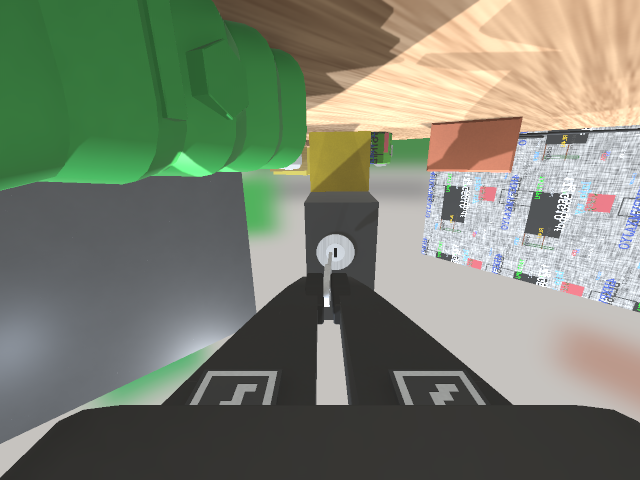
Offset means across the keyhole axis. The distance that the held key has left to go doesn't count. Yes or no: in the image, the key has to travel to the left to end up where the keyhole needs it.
No
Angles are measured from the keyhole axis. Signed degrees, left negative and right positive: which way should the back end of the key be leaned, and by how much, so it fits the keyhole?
+2°
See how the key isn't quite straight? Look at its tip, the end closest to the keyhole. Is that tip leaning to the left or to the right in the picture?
Right
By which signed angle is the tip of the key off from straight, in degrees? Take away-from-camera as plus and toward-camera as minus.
-7°
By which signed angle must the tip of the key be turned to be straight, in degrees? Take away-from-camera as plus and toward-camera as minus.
+7°
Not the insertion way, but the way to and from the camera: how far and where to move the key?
1.7 mm farther from the camera
